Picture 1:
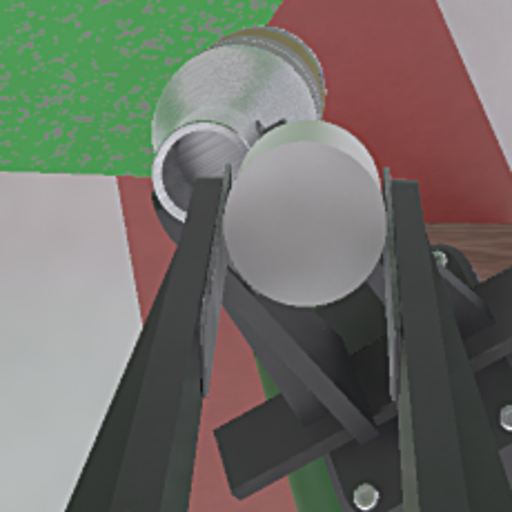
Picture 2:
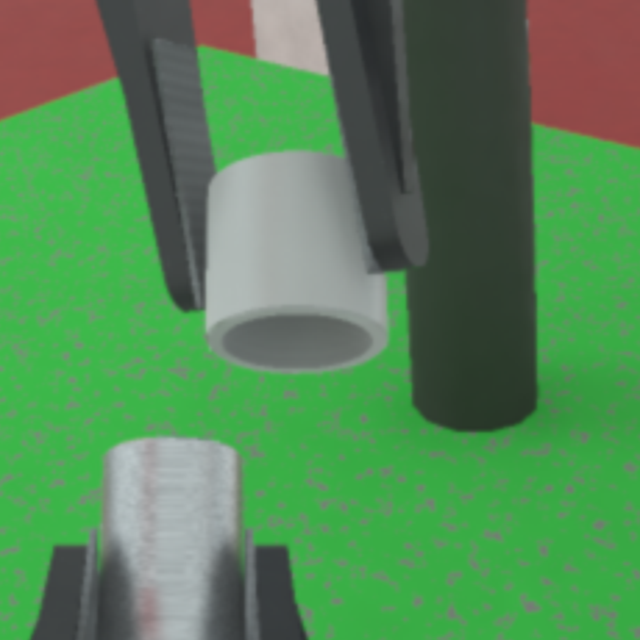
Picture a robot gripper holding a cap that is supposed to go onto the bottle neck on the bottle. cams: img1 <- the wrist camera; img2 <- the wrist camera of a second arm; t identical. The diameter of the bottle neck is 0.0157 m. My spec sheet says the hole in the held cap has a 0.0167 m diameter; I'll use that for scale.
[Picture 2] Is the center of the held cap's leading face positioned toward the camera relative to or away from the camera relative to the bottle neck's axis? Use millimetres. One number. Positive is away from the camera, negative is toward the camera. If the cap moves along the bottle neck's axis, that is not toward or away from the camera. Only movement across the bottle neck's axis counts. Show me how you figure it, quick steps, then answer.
Picture 2: leading end at (296, 342), bottle neck at (173, 457)
Picture 1: leading end at (308, 192), bottle neck at (204, 173)
Let g be the gap along the axis, d the offset away from picture 2's camera, and s the offset to the right in picture 2
s ≈ 13.8 mm
In picture 2 it looks 12.6 mm out along the axis: 0.95 g - 0.3 d + 0.01 s = 12.6
In picture 1 it looks 13.4 mm across the axis (right is positive): -0.88 d + 0.47 s = 13.4
Solving: g = 10.6 mm, d = -7.9 mm
Final answer: -7.9
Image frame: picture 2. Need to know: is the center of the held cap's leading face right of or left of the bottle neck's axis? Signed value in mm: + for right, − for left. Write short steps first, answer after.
Leading end at (296, 342), bottle neck at (173, 457)
Gap along the axis ≈ 10.6 mm
Pushed straight on, it lands at (299, 434)
Its miss has a component of 126.7 px right
Scale that way ≈ 9.16 px/mm
Offset = 126.7 / 9.16 = 13.8 mm
Final answer: 13.8
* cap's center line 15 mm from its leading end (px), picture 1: (305, 217)
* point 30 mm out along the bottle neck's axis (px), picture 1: (172, 220)
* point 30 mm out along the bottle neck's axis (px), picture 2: (175, 218)
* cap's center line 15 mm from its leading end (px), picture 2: (295, 220)
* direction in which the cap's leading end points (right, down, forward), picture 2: [-0.02, 0.90, -0.44]
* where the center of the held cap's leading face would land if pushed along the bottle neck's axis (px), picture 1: (311, 177)
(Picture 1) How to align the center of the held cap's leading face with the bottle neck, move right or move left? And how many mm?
left, 15.9 mm
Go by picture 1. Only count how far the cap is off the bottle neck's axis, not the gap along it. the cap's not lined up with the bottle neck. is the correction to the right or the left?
to the left
